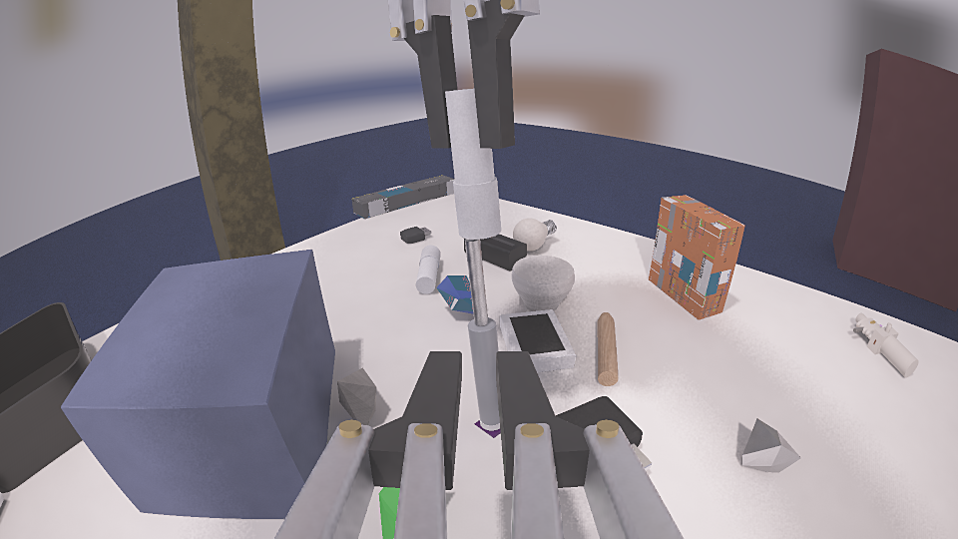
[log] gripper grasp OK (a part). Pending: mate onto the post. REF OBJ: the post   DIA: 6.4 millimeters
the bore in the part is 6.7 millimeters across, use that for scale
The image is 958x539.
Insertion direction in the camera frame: [0.10, 0.91, 0.39]
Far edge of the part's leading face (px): (479, 226)
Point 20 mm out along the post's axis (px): (467, 191)
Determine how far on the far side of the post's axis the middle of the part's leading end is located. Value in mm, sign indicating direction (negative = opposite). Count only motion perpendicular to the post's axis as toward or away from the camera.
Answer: -4.8
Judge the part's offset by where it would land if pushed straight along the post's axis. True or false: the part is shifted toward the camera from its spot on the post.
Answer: True
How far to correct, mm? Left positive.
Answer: 3.5 mm
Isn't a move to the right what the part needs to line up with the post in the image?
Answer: No
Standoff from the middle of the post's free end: 3.6 mm
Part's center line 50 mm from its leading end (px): (467, 108)
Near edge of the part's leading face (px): (481, 239)
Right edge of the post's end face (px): (478, 237)
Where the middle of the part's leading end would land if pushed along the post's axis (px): (481, 240)
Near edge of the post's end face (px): (472, 240)
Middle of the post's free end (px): (472, 237)
